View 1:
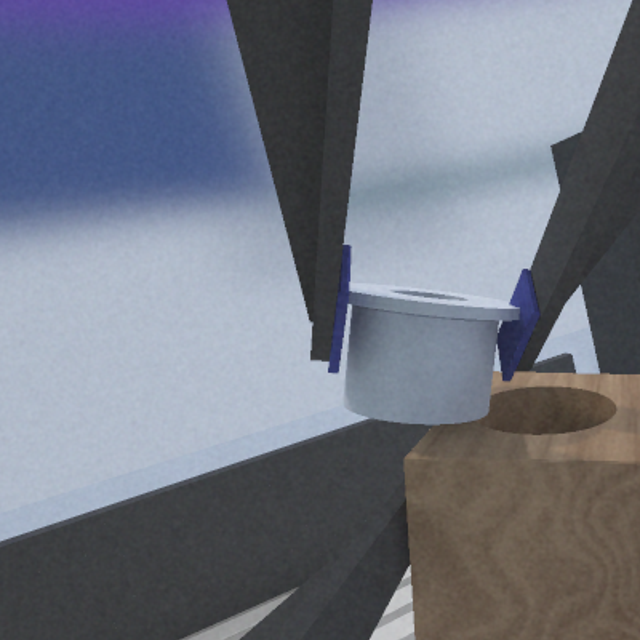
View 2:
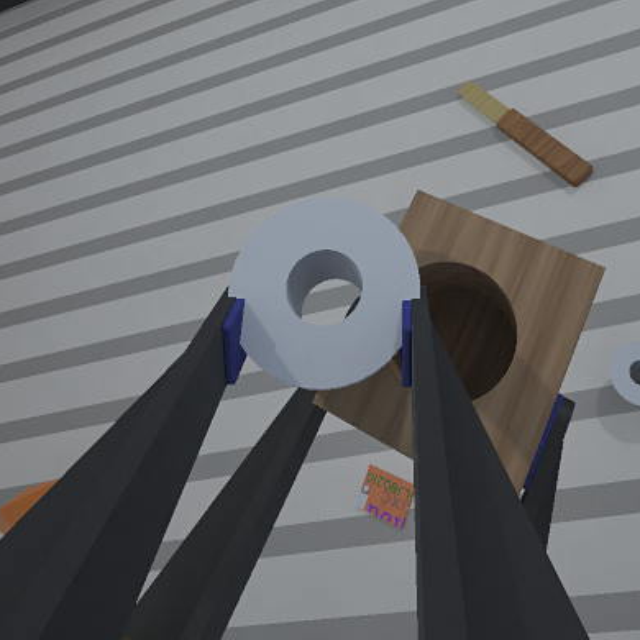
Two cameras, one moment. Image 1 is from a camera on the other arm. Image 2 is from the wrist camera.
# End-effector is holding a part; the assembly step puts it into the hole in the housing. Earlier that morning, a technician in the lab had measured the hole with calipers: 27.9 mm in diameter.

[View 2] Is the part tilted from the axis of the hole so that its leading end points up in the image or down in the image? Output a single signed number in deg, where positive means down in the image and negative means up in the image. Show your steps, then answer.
Leading end at (334, 311)
20 mm back along its center line: (324, 287)
If it were straight, that would be at (306, 294)
The difference has a component of 6.9 px up in the image
At about 5.69 px/mm, that's 6.9 / 5.69 = 1.2 mm
Its back end leans asin(1.2 / 20) = 3° that way, so its leading end points down in the image
Answer: 3

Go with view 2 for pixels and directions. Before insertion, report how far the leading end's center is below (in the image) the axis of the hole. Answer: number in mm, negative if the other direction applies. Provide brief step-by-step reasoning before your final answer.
Leading end at (334, 311), hole at (446, 330)
Gap along the axis ≈ 2.2 mm
Pushed straight in, it lands at (337, 313)
Its miss has a component of 19.5 px up in the image
Scale that way ≈ 5.01 px/mm
Offset = 19.5 / 5.01 = 3.9 mm
Answer: -3.9

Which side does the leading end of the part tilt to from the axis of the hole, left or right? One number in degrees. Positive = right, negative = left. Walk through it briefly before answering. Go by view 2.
Leading end at (334, 311)
20 mm back along its center line: (324, 287)
If it were straight, that would be at (306, 294)
The difference has a component of 17.3 px right
At about 5.46 px/mm, that's 17.3 / 5.46 = 3.2 mm
Its back end leans asin(3.2 / 20) = 9° that way, so its leading end points left
Answer: -9
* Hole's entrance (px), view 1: (544, 407)
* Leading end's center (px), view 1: (418, 405)
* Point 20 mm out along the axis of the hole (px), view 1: (543, 305)
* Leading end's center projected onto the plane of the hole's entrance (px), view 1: (418, 417)
